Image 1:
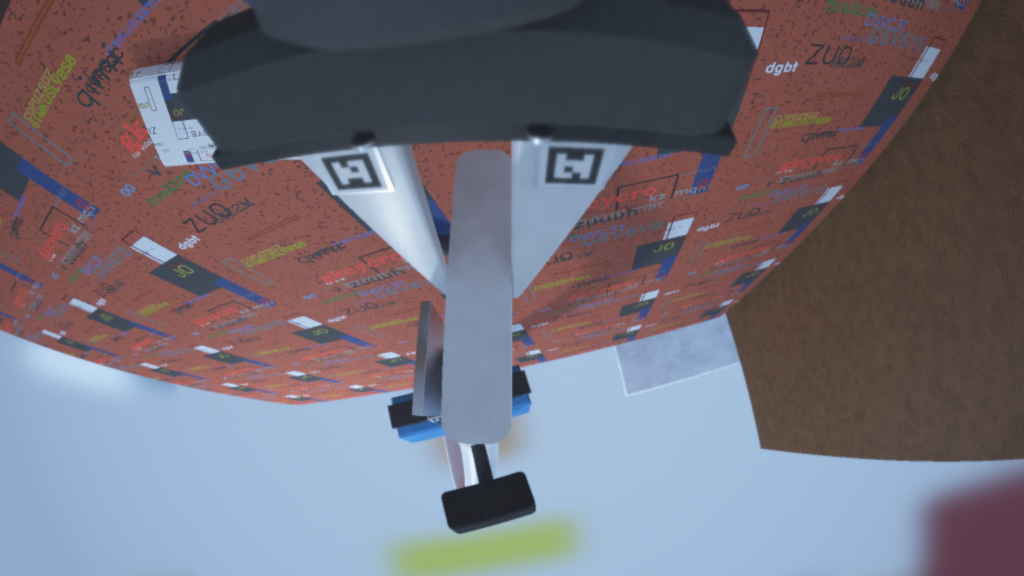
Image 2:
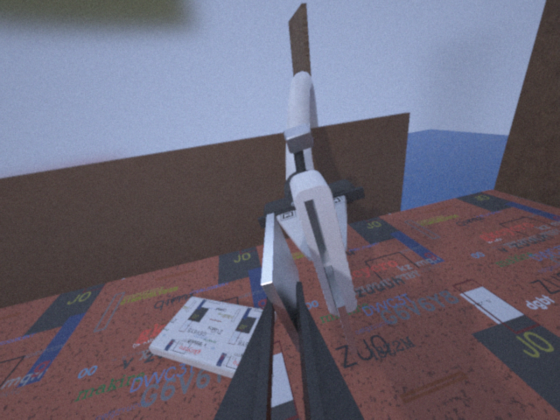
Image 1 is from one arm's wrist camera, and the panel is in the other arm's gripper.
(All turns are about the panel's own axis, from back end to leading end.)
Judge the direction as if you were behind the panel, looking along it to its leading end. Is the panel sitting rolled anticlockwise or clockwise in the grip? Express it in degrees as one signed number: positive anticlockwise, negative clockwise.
+18
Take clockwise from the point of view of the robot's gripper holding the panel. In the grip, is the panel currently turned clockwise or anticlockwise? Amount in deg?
18 deg anticlockwise
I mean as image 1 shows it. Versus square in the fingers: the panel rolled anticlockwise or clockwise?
Clockwise
